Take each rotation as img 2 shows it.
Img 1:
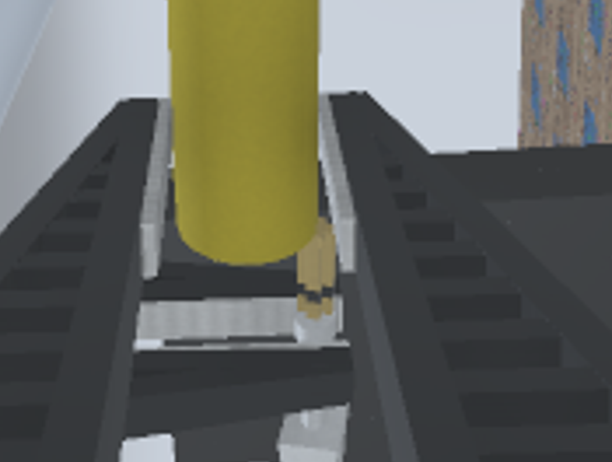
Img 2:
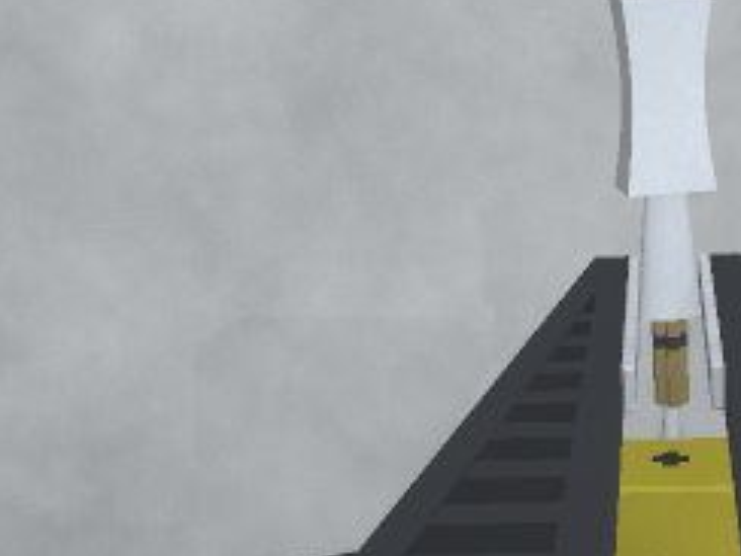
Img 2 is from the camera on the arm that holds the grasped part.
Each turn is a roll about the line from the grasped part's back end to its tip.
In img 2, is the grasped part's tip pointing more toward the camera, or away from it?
Away
